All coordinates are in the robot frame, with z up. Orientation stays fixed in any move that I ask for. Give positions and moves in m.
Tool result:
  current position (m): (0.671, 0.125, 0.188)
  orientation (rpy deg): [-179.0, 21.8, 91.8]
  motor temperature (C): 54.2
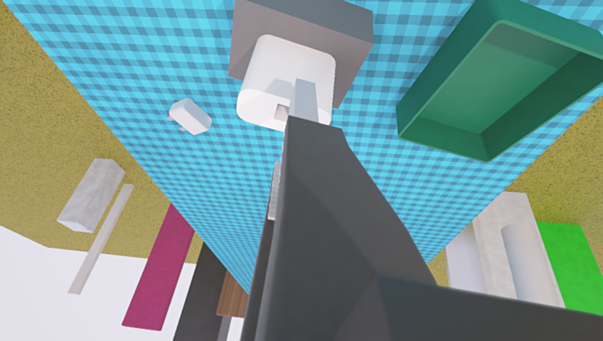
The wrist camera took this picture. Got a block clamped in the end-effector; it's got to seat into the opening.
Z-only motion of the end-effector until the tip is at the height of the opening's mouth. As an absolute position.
(0.671, 0.125, 0.178)
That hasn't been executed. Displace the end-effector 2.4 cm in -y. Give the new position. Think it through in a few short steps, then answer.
Now at (0.671, 0.125, 0.188)
Move by (0.000, -0.024, 0.000)
x: 0.671 + 0.000 = 0.671
y: 0.125 - 0.024 = 0.101
z: 0.188 + 0.000 = 0.188
Final answer: (0.671, 0.101, 0.188)
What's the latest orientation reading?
[-179.0, 21.8, 91.8]
